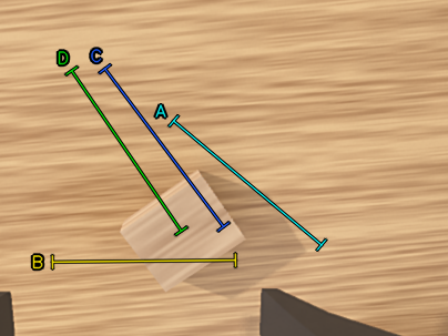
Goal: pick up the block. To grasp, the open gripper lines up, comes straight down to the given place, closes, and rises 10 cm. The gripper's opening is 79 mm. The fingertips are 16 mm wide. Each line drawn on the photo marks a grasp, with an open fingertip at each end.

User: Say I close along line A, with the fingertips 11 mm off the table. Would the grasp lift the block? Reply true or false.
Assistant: false
